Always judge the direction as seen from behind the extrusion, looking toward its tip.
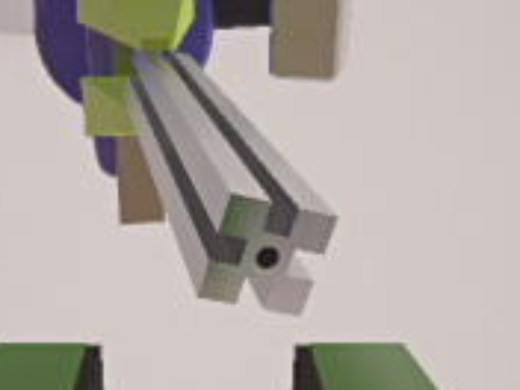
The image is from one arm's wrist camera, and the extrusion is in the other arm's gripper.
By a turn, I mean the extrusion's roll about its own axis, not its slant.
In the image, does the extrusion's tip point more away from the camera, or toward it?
toward
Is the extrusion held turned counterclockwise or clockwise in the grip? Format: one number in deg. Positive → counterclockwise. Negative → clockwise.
17
